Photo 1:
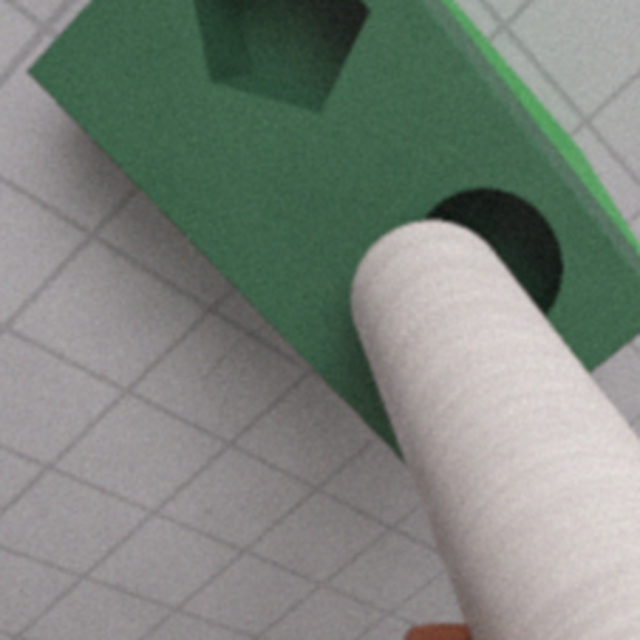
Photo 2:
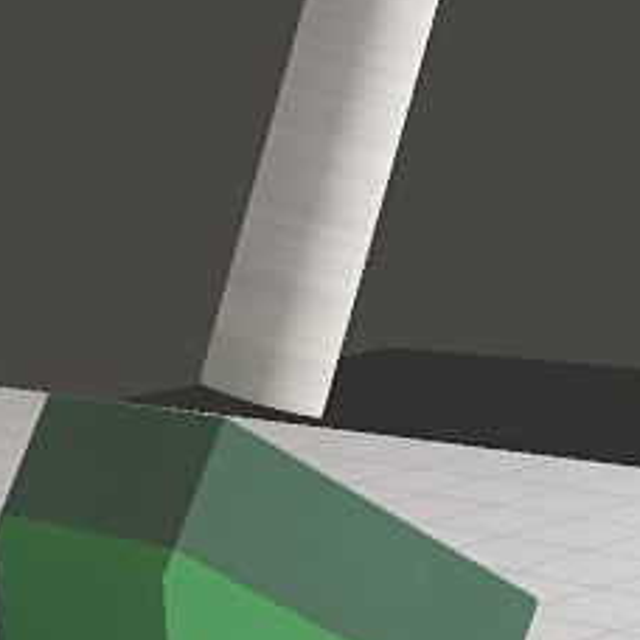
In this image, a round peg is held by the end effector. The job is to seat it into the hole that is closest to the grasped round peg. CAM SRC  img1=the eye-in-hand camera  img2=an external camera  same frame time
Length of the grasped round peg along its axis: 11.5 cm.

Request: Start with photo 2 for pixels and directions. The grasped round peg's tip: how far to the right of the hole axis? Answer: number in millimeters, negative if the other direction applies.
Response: -2.8

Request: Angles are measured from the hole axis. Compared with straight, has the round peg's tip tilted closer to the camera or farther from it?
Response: Farther from the camera.

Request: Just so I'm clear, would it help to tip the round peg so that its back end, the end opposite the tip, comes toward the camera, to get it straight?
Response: No

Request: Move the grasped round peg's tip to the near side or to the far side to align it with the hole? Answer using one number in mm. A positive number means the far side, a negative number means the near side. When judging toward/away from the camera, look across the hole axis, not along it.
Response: -8.2

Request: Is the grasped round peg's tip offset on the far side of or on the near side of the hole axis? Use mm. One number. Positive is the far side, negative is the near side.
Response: 8.2

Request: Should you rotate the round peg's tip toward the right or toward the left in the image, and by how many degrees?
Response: Toward the left, 5°

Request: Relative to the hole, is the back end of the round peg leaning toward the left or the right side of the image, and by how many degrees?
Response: Toward the left side, 5 degrees
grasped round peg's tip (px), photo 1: (431, 301)
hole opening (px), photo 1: (487, 267)
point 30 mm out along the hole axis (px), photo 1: (471, 308)
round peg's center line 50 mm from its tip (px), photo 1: (500, 425)
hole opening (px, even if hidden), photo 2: (252, 459)
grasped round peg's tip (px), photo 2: (260, 398)
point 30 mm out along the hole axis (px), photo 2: (303, 323)
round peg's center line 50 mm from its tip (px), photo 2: (326, 163)
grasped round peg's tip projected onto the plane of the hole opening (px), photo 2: (236, 461)
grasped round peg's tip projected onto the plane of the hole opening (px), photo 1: (441, 282)
